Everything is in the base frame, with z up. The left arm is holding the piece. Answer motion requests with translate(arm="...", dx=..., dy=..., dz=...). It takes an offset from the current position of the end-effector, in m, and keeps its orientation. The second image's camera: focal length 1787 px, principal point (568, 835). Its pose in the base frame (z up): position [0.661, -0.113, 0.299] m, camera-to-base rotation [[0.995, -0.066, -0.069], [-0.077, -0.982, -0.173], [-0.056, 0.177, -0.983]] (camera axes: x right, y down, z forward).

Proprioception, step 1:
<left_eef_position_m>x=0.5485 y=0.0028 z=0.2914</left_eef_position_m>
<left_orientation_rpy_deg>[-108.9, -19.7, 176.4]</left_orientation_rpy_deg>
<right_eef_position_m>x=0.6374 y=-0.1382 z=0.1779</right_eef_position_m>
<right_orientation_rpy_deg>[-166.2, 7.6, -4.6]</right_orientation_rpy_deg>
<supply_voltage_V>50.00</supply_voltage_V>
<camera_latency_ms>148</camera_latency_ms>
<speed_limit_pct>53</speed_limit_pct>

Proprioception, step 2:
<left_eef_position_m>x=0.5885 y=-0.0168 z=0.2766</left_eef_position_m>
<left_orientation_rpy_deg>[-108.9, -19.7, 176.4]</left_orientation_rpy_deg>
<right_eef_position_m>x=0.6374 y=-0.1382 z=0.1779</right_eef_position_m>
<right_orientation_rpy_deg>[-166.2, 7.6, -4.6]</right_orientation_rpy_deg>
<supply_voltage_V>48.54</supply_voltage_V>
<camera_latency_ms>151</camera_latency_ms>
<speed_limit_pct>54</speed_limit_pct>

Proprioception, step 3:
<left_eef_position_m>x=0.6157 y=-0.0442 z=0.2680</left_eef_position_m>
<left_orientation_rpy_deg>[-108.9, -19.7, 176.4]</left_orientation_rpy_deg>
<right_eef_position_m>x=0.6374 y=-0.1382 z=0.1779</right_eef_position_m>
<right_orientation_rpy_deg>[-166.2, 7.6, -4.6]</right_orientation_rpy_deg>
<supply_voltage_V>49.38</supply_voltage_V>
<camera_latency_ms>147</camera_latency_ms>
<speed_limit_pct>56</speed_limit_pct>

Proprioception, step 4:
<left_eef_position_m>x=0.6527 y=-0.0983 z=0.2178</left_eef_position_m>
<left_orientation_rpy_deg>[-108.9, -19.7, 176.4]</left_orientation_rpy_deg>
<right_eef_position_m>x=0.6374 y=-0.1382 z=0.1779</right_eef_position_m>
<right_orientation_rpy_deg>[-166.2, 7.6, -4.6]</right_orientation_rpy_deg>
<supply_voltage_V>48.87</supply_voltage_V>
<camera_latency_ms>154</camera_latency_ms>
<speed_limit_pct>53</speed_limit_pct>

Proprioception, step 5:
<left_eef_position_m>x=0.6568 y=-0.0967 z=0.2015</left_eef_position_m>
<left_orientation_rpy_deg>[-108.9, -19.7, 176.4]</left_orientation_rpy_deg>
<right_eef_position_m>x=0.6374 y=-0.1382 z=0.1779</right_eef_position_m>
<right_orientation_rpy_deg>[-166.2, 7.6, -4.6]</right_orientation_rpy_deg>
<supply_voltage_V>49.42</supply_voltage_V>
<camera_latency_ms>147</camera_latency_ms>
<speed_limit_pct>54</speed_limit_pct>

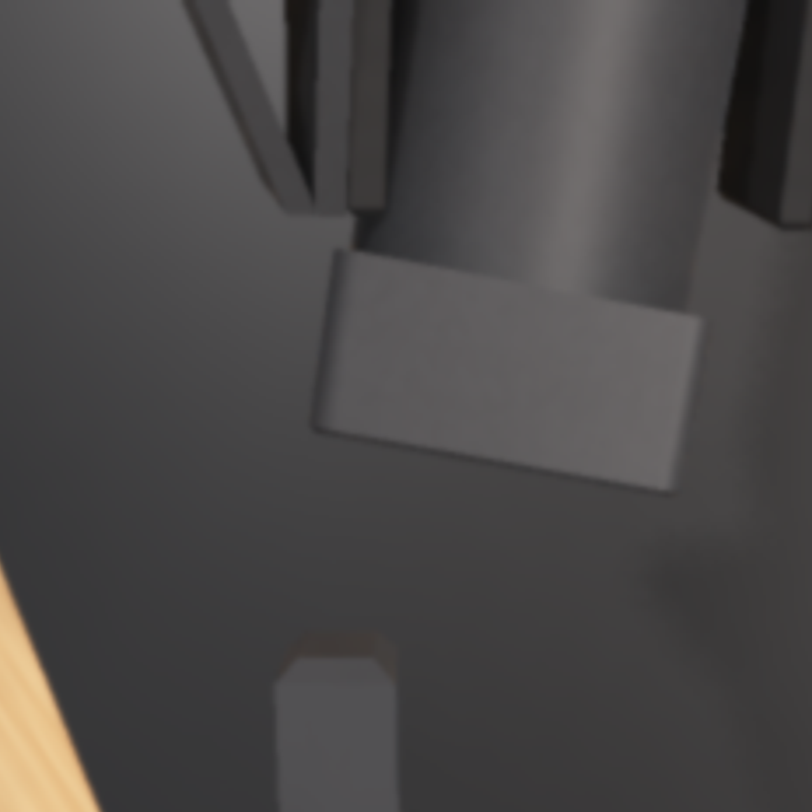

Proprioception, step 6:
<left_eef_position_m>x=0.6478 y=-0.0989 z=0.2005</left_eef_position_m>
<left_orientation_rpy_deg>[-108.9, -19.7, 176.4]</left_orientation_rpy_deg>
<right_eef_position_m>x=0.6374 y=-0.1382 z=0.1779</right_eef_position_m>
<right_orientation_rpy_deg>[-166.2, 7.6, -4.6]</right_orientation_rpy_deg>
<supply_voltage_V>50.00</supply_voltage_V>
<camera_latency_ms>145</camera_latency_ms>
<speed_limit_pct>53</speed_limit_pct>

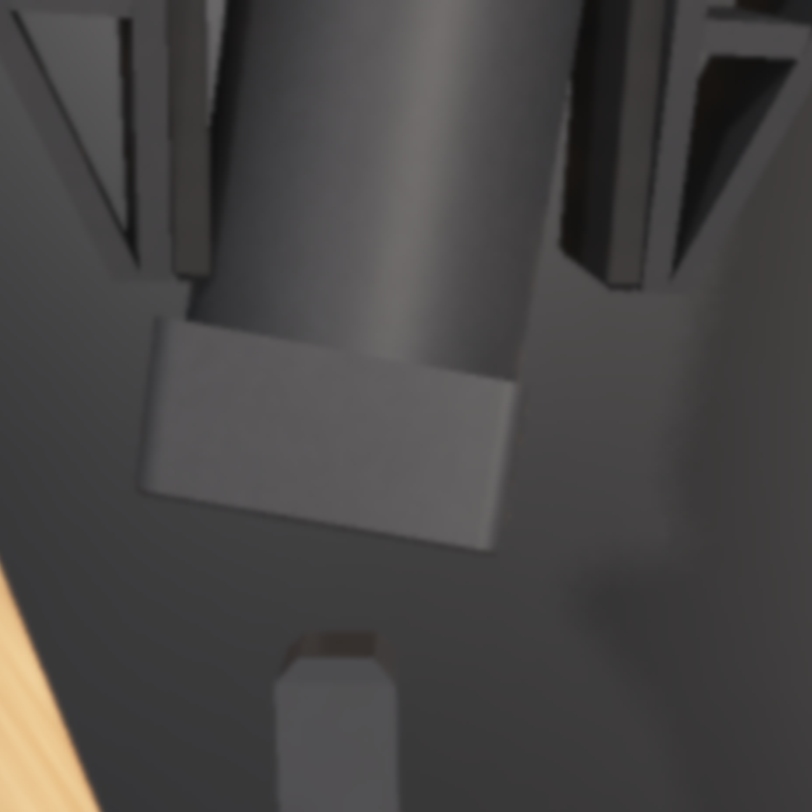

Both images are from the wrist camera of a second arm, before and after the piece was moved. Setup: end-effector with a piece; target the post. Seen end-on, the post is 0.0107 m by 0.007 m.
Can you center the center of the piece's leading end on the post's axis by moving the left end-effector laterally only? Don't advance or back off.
translate(arm="left", dx=-0.0016, dy=0.0015, dz=-0.0102)

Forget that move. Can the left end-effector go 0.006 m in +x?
translate(arm="left", dx=0.0060, dy=0.0000, dz=0.0000)
